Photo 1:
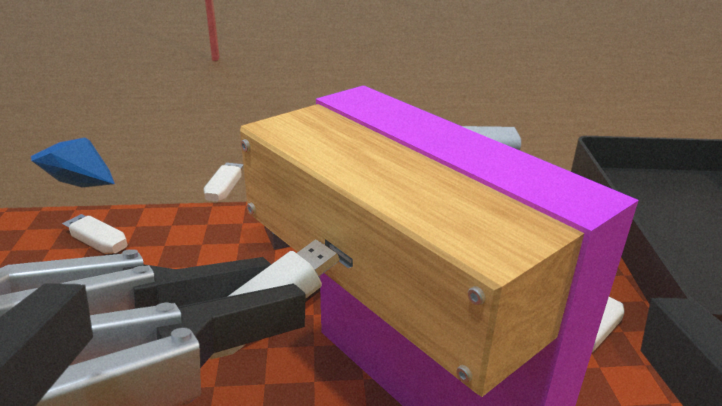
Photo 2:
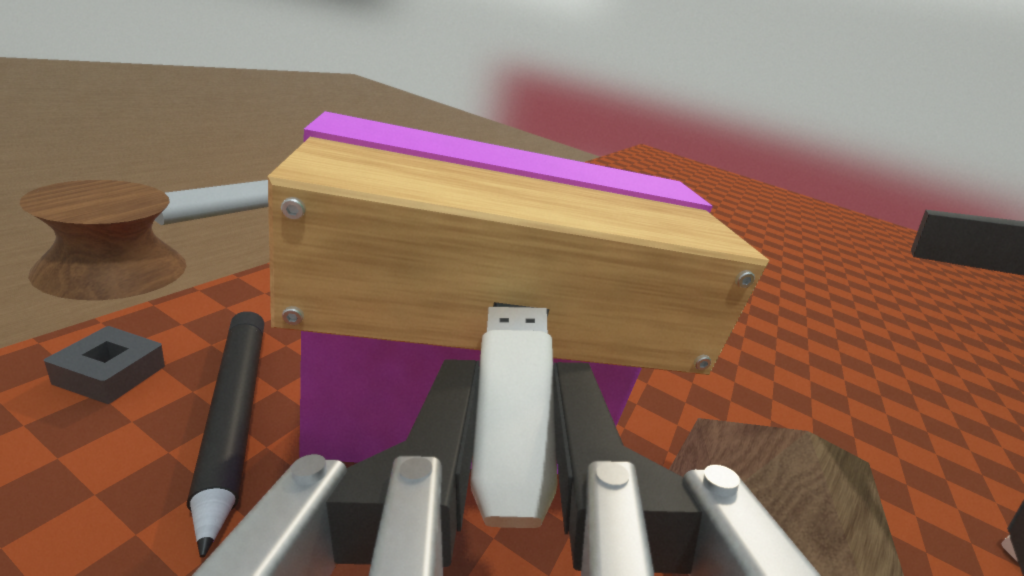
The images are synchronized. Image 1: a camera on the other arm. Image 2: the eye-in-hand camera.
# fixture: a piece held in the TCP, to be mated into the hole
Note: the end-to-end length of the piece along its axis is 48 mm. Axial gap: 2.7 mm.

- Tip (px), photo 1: (329, 250)
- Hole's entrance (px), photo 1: (338, 254)
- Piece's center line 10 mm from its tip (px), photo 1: (304, 269)
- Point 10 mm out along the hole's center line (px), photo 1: (313, 266)
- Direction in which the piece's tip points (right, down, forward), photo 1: [0.77, -0.56, 0.32]
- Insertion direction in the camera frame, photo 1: [0.76, -0.32, 0.56]
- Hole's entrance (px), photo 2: (520, 313)
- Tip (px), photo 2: (517, 312)
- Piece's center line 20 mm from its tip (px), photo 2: (515, 383)
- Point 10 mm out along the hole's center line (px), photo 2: (525, 337)
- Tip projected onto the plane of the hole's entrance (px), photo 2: (516, 306)
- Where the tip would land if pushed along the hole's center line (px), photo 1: (335, 247)
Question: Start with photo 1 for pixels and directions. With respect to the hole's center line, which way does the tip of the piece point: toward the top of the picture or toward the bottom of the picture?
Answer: Up
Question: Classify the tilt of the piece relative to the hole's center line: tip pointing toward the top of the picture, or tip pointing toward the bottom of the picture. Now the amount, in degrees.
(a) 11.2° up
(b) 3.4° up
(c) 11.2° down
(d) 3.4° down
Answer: a
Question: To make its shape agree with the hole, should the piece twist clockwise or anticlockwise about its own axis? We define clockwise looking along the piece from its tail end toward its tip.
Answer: Clockwise
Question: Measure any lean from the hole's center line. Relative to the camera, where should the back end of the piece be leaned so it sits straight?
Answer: Toward the camera
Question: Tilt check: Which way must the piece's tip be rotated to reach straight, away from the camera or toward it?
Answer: The tip must be rotated 15.7° away from the camera.
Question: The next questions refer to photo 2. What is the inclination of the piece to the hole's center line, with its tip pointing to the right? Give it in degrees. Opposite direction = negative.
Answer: 10.8
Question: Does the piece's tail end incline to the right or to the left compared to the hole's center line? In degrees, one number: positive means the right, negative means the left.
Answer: -10.8
